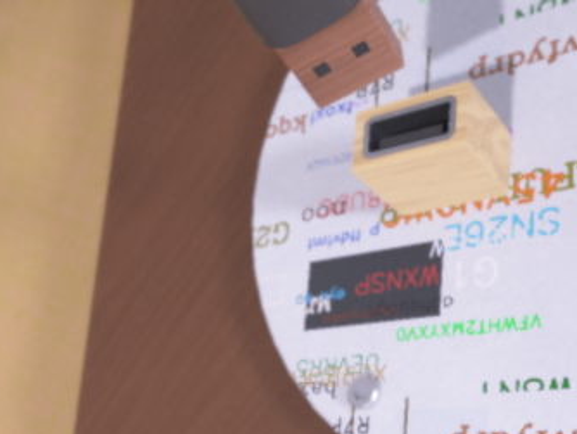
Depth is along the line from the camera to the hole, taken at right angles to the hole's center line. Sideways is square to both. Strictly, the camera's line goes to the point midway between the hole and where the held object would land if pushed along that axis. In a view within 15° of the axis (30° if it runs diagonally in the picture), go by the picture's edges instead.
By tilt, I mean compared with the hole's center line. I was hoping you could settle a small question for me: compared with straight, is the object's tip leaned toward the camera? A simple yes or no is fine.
Yes
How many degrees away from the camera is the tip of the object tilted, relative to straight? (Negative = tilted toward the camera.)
-8°
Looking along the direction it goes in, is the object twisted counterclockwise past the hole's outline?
Yes.
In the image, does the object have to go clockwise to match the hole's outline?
Yes.
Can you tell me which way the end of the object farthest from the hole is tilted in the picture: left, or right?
Right
